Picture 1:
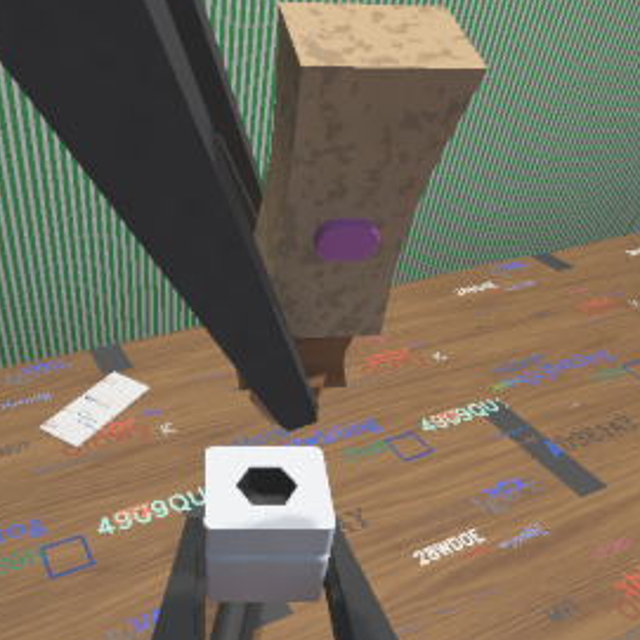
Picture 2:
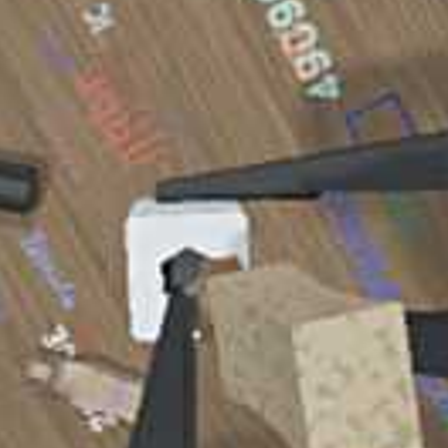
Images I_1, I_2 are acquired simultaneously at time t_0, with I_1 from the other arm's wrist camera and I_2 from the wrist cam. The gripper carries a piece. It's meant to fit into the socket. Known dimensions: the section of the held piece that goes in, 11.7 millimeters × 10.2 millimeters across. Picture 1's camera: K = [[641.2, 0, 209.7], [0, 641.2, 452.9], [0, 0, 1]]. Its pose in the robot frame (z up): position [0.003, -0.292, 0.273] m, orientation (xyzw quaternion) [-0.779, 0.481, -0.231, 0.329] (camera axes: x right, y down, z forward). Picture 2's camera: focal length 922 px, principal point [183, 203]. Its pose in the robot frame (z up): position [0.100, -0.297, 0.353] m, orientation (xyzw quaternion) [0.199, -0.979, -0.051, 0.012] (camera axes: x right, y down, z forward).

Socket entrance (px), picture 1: [266, 485]
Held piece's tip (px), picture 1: [284, 399]
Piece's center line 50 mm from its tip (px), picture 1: [370, 67]
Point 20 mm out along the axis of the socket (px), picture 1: [273, 401]
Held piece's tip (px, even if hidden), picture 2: [216, 302]
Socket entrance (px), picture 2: [188, 276]
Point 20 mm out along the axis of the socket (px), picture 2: [190, 304]
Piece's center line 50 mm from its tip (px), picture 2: [347, 384]
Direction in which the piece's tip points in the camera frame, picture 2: [-0.24, -0.07, 0.97]
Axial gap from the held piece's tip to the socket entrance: 24 mm
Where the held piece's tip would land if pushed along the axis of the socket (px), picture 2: [211, 269]
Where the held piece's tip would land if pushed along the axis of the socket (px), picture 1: [274, 501]
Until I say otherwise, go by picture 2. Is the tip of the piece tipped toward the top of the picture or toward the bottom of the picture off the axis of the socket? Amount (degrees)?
Down, 4 degrees
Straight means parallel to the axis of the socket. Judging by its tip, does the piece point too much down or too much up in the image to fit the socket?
down
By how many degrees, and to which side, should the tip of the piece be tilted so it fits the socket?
13° to the right
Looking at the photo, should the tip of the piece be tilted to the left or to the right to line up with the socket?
To the right.
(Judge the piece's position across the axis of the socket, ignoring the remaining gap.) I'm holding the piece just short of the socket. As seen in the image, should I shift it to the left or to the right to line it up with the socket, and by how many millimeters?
To the left, 4 mm
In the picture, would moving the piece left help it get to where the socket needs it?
Yes
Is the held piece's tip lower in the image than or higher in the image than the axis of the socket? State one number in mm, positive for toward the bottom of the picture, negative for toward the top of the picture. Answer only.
-1
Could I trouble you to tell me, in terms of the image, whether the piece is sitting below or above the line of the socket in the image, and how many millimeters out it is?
Above, 1 mm
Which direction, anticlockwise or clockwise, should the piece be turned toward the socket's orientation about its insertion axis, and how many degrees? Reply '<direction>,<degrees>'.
clockwise,6
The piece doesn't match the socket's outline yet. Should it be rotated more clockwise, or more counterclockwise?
It should be rotated more clockwise.
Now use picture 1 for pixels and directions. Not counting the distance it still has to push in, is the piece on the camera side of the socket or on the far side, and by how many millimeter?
On the camera side, 4 mm.
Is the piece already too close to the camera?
Yes
